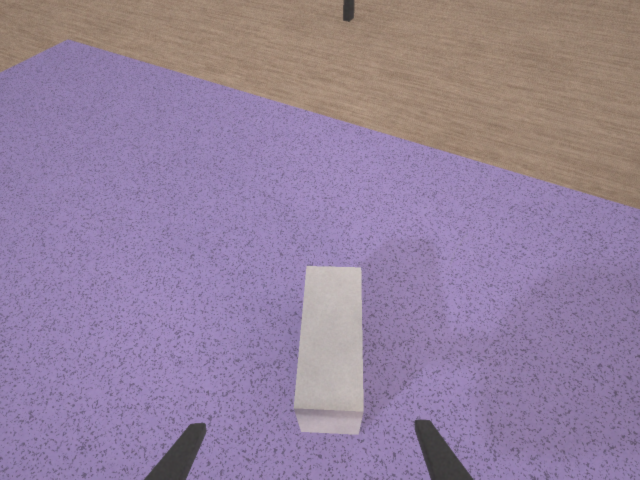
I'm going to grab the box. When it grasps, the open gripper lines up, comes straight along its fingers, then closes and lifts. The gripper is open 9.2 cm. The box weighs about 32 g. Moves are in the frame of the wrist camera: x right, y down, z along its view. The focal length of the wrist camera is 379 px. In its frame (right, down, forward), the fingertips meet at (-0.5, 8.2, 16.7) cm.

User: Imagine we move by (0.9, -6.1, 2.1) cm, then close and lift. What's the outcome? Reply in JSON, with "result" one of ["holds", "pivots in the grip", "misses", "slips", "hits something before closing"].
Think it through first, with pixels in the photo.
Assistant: Open fingertips: (237, 285) and (422, 281)
Their height above the table: 7.5 cm
Way in: clear.
Between the pads: nothing. They close 3.0 cm to the side of it.
Answer: {"result": "misses"}

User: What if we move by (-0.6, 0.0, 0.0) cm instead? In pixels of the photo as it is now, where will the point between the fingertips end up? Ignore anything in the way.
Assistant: (296, 426)

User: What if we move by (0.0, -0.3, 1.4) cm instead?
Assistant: (310, 404)

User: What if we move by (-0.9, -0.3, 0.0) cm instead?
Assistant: (290, 419)

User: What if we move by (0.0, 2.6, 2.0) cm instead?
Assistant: (310, 459)

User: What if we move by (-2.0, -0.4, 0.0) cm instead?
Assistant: (264, 416)
